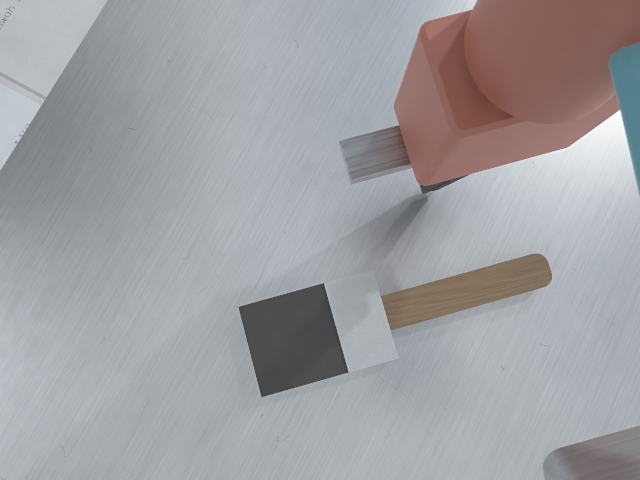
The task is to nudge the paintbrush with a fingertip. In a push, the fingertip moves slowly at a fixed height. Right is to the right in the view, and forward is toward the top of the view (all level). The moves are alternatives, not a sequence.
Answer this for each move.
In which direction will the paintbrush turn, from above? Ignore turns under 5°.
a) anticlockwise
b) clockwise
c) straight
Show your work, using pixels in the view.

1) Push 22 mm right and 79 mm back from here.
Center of mass: [373, 316]
Path: [429, 188] to [476, 339]
Looking along the push, its line passes 48 mm left of the center of mass.
Pushing on the left turns it clockwise.
Answer: b

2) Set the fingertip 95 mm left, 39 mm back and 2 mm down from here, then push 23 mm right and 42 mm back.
Center of mass: [373, 316]
Path: [251, 261] to [295, 342]
Looking along the push, its line passes 42 mm right of the center of mass.
Pushing on the right turns it counterclockwise.
Answer: a

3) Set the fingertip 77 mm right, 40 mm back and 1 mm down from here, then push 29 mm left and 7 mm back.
Center of mass: [373, 316]
Path: [578, 262] to [524, 276]
Looking along the push, its line passes 1 mm right of the center of mass.
That leaves almost no lever to turn it.
Answer: c

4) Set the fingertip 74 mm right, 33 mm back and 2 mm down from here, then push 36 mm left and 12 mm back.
Center of mass: [373, 316]
Path: [570, 250] to [503, 272]
Looking along the push, its line passes 1 mm left of the center of mass.
That leaves almost no lever to turn it.
Answer: c

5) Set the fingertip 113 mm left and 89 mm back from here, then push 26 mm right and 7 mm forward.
Center of mass: [373, 316]
Path: [212, 357] to [263, 344]
The line of the push goes through the center of mass.
That leaves almost no lever to turn it.
Answer: c
